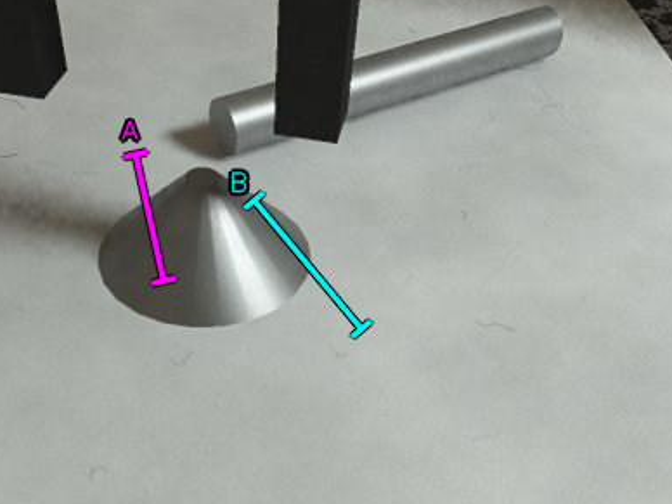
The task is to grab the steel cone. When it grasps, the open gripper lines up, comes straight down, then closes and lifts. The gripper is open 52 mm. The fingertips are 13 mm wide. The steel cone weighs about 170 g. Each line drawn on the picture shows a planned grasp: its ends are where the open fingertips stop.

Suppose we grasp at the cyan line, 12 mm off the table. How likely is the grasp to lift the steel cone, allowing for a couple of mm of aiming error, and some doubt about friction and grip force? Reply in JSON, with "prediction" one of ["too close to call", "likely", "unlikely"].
{"prediction": "unlikely"}
